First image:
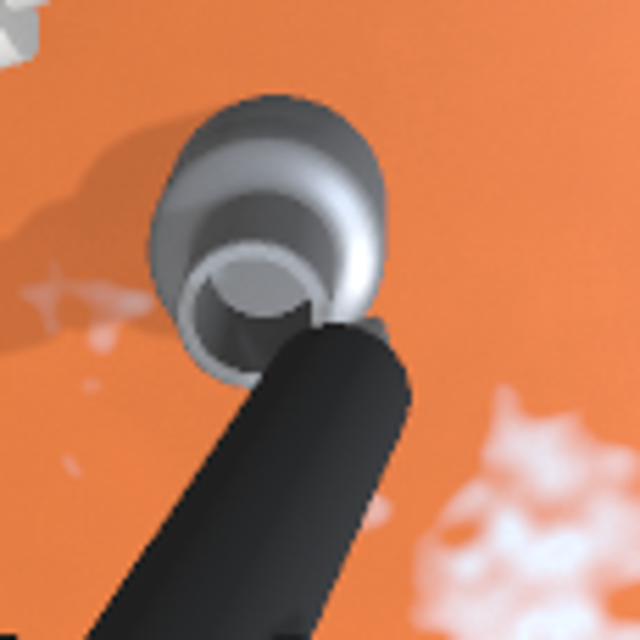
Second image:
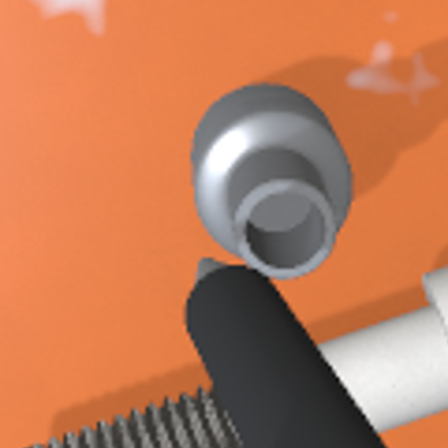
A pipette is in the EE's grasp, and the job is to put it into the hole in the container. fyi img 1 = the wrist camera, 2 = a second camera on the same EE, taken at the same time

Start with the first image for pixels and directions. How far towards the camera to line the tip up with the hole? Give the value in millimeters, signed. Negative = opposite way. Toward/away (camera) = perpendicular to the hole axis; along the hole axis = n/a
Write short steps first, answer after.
The first image: tip at (374, 326), hole at (252, 316)
The second image: tip at (205, 264), hole at (285, 230)
Let g be the gap along the axis, d the offset away from the first image's camera, and s the offset to the right in the first image
s ≈ 12.4 mm
In the first image it looks -1.5 mm out along the axis: 0.3 g + 0.95 d - 0.09 s = -1.5
In the second image it looks 1.6 mm out along the axis: 0.29 g - 0.9 d - 0.31 s = 1.6
Solving: g = 8.8 mm, d = -3.2 mm
So: -3.2
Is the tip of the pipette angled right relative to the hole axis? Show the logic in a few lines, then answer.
Tip at (374, 326)
50 mm back along its center line: (274, 508)
If it were straight, that would be at (369, 517)
The difference has a component of 95.1 px left
At about 13.0 px/mm, that's 95.1 / 13.0 = 7.3 mm
Its tail end leans asin(7.3 / 50) = 8° that way, so its tip points right
So: yes
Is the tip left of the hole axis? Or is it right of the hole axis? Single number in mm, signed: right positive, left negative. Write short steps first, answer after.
Tip at (374, 326), hole at (252, 316)
Gap along the axis ≈ 8.9 mm
Pushed straight in, it lands at (375, 301)
Its miss has a component of 120.2 px right
Scale that way ≈ 9.71 px/mm
Offset = 120.2 / 9.71 = 12.4 mm
So: +12.4
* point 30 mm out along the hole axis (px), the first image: (232, 411)
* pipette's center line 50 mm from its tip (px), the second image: (280, 393)
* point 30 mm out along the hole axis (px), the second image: (303, 293)
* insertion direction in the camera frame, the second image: [-0.12, -0.29, 0.95]
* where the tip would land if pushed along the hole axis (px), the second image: (203, 246)
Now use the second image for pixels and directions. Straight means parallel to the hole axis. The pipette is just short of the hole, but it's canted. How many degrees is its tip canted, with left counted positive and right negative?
+8°
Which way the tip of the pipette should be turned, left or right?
It should be turned to the right.
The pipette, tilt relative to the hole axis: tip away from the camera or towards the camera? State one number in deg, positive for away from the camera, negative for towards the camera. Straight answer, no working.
-1
